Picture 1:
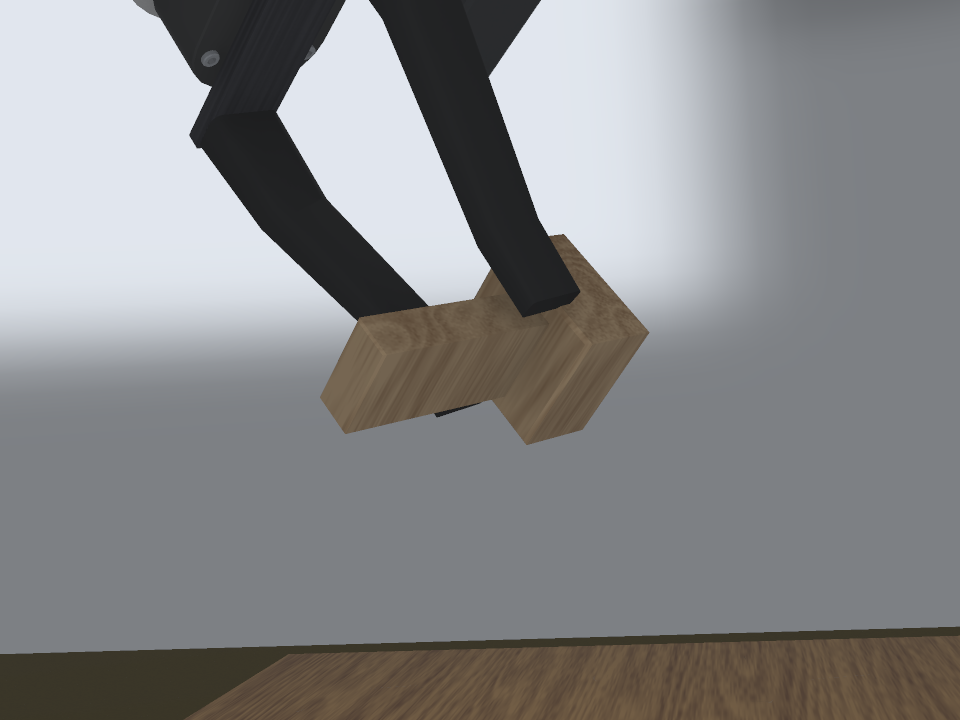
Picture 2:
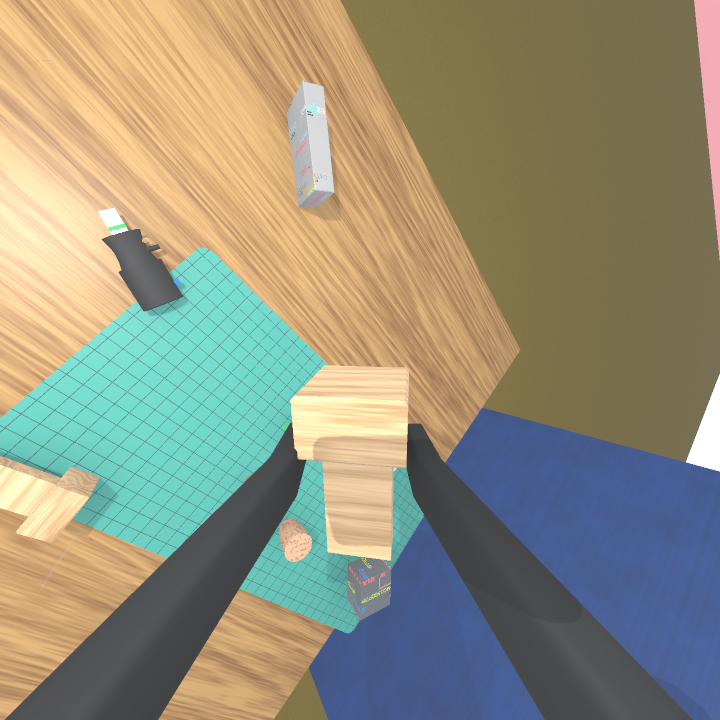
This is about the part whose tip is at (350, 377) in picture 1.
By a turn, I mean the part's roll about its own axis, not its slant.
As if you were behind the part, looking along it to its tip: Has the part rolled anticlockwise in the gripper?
no

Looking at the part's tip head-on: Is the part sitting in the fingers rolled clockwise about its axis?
no

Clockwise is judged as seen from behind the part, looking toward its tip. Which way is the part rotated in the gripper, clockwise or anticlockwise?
clockwise
